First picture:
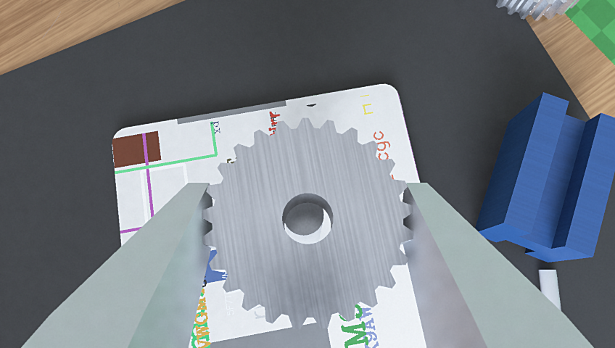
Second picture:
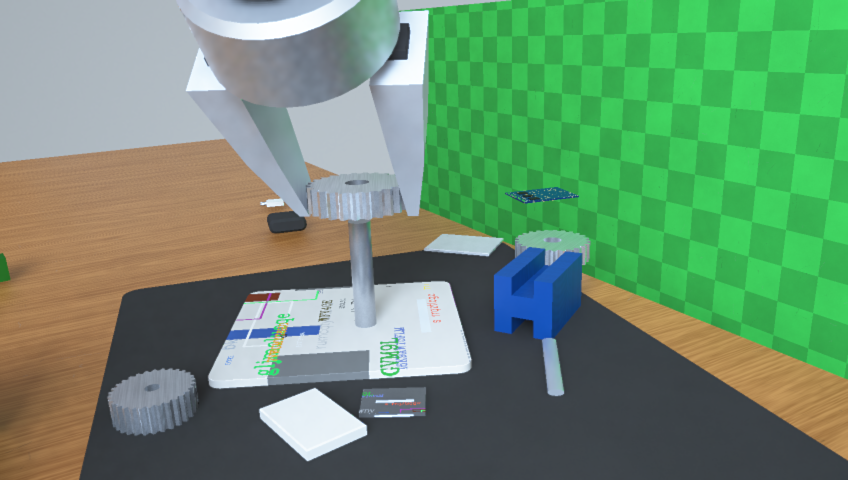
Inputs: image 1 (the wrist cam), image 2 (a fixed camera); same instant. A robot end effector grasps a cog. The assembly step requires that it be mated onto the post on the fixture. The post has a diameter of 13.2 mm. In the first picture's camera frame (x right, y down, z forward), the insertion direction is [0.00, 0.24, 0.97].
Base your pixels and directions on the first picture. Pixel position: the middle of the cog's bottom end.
(307, 225)

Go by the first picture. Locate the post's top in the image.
(303, 215)

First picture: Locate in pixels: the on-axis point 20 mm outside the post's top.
(303, 204)

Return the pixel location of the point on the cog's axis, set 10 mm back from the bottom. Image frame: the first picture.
(307, 220)

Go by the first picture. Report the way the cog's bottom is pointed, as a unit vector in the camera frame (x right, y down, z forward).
[0.00, 0.24, 0.97]

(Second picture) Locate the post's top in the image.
(359, 220)

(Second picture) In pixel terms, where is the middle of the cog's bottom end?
(358, 207)

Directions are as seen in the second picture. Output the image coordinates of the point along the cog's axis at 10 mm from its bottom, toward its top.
(357, 190)

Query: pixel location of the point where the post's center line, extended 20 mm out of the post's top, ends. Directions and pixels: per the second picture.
(356, 187)

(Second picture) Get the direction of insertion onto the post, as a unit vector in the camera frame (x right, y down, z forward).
[0.04, 0.96, 0.29]

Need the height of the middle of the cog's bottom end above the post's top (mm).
9.2 mm

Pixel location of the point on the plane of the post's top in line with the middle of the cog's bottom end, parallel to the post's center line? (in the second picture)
(359, 222)

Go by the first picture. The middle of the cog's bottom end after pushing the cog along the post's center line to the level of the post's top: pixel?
(307, 229)

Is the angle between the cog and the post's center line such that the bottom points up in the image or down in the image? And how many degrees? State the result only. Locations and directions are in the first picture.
0°

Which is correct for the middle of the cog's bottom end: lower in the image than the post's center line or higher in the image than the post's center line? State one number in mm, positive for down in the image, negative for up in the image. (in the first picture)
4.6

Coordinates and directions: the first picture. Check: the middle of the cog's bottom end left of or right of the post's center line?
right

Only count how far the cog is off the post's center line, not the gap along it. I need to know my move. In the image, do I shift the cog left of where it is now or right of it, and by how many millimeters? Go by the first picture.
Left of it, 1.3 mm
